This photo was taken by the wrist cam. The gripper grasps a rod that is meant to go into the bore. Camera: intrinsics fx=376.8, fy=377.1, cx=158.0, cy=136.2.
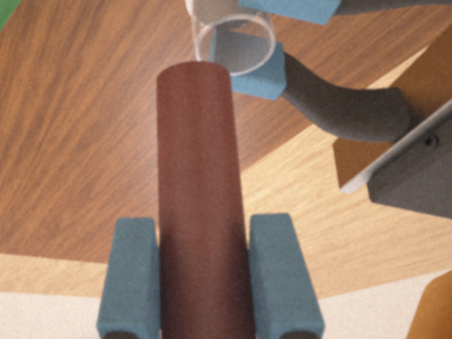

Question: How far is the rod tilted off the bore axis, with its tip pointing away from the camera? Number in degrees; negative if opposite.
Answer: -13

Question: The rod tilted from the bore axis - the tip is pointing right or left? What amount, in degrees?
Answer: 1 deg right
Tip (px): (193, 81)
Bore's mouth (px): (234, 48)
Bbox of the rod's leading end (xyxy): [156, 60, 230, 98]
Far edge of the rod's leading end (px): (196, 97)
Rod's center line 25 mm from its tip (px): (198, 175)
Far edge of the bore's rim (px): (235, 73)
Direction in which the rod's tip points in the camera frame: [-0.02, -0.93, 0.36]
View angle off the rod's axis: 61 deg
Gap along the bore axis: 11 mm
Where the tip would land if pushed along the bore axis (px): (191, 51)
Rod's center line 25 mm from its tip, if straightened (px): (197, 166)
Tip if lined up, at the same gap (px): (238, 78)
